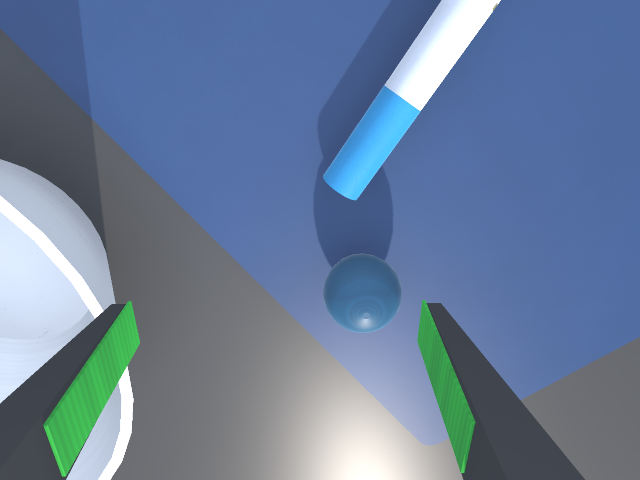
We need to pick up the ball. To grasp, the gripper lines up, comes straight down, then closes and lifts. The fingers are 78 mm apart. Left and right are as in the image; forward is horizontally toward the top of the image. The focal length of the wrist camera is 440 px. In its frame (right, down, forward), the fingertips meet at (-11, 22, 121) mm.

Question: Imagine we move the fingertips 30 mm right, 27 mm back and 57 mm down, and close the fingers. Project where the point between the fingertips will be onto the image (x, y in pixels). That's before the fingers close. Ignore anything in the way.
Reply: (362, 293)

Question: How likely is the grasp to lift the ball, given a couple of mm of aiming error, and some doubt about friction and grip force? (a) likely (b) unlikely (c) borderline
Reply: a

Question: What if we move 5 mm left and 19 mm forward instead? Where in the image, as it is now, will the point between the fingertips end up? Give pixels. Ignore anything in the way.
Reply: (256, 259)

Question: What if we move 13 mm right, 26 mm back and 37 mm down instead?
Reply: (322, 320)

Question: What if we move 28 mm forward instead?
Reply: (273, 229)

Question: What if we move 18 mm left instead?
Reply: (212, 322)

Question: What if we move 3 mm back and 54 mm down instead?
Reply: (288, 244)

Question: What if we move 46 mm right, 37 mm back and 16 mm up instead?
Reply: (444, 463)

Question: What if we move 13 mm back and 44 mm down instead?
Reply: (288, 281)

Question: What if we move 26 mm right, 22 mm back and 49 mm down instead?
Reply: (355, 293)
